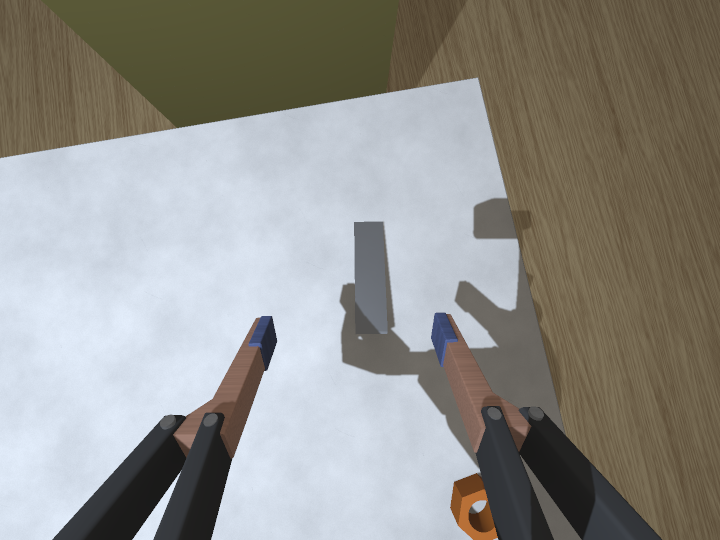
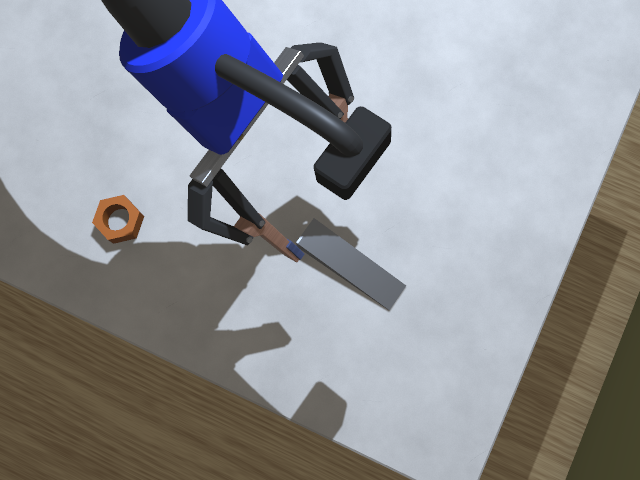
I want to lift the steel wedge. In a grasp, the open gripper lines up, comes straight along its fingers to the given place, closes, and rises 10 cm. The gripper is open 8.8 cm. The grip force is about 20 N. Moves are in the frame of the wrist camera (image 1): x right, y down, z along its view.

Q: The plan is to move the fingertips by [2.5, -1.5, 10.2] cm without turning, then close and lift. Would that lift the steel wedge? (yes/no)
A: yes
